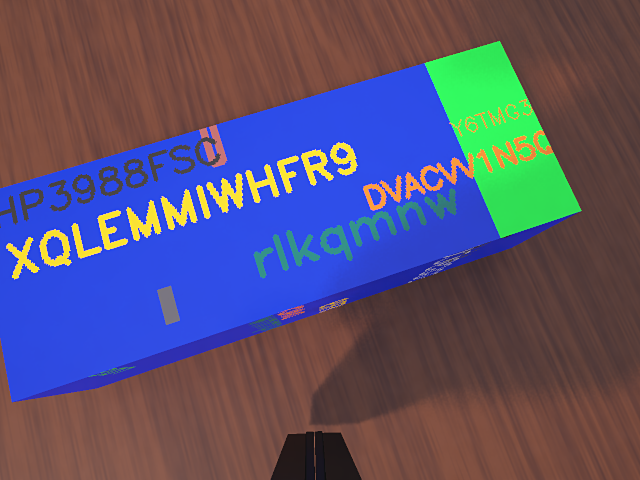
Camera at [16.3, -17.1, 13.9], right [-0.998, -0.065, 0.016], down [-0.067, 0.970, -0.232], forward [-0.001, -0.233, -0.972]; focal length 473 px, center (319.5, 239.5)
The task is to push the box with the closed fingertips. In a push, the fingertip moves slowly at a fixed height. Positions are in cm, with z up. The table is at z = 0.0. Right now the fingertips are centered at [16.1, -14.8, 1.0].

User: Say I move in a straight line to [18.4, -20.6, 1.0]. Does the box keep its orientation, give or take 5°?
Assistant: No.

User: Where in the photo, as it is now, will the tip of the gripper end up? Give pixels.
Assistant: [244, 220]

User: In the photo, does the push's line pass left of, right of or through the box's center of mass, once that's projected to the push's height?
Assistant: Left of it
